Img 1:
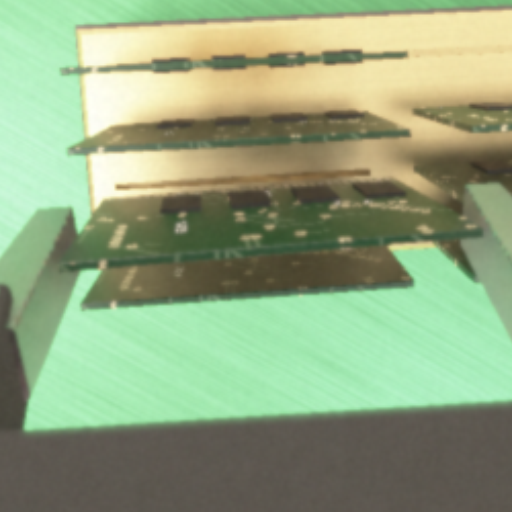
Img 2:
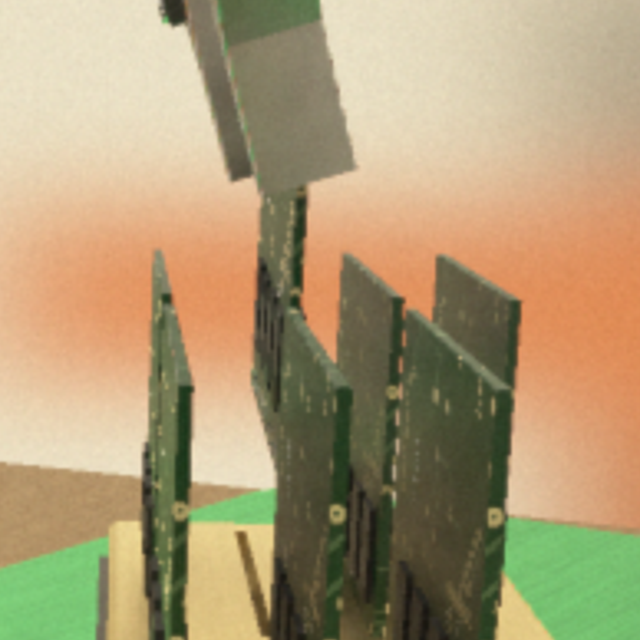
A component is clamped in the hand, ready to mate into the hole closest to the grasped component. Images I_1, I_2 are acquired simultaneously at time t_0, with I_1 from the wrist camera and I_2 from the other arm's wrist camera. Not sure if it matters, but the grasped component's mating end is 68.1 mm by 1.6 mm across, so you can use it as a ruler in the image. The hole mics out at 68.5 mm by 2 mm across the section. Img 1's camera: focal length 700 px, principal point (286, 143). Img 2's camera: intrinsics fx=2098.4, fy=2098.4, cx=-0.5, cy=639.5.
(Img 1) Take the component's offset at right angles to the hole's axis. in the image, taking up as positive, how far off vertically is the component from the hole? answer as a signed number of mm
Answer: +1.5 mm

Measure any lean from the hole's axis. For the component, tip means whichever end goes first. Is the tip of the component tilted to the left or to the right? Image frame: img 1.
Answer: The tip is tilted to the left.

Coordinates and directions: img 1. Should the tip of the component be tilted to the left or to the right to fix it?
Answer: The tip should be tilted to the right.

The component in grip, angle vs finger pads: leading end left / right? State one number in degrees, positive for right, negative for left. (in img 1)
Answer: -6
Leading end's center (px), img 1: (251, 190)
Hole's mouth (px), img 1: (243, 179)
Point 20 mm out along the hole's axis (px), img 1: (244, 193)
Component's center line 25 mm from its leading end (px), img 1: (262, 212)
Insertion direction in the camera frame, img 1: [-0.07, -0.12, 0.99]
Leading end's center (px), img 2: (269, 432)
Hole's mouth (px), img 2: (252, 578)
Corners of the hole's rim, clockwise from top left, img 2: (234, 531), (246, 531), (274, 634), (260, 634)
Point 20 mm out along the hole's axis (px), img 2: (257, 452)
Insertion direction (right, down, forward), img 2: [-0.01, 0.96, 0.27]
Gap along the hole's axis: 23.6 mm
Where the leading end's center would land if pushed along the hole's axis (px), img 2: (262, 581)
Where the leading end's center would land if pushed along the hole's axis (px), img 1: (250, 173)
